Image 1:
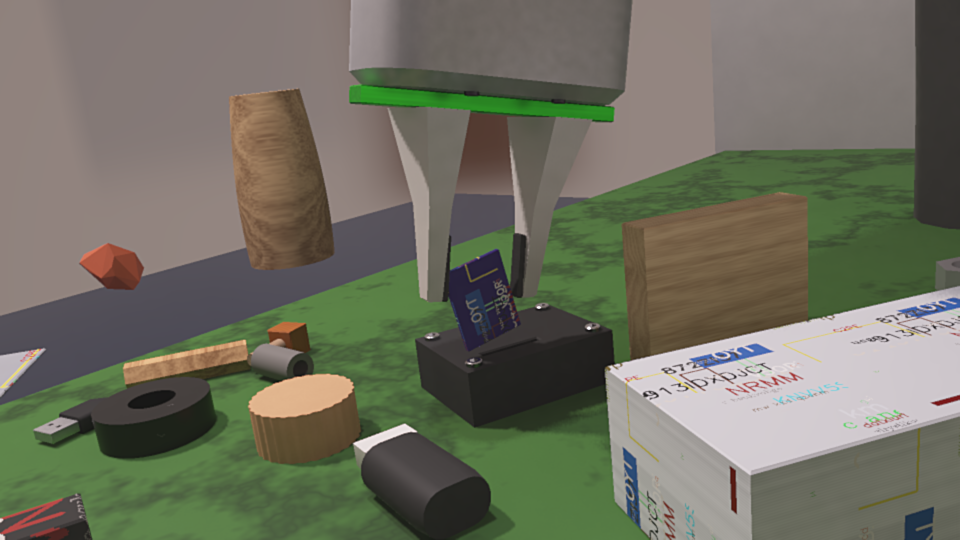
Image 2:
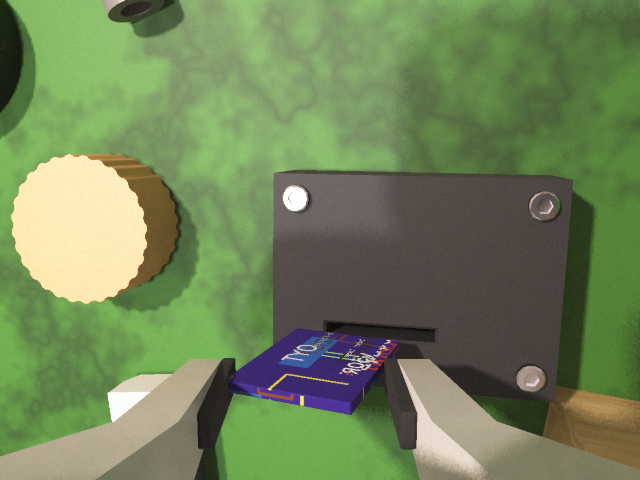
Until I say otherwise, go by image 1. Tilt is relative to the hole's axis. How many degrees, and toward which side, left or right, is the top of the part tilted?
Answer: 10 degrees, left
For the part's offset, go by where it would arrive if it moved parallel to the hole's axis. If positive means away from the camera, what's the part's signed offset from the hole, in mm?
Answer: -3.2 mm
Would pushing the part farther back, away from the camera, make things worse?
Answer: No
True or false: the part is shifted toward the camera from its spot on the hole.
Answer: True
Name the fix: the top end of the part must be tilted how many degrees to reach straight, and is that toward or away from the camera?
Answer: 6 degrees away from the camera
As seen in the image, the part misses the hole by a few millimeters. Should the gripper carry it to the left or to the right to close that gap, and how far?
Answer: To the right, 6.0 mm
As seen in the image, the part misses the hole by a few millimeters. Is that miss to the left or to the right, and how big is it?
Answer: To the left, 6.0 mm
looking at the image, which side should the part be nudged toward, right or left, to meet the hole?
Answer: right
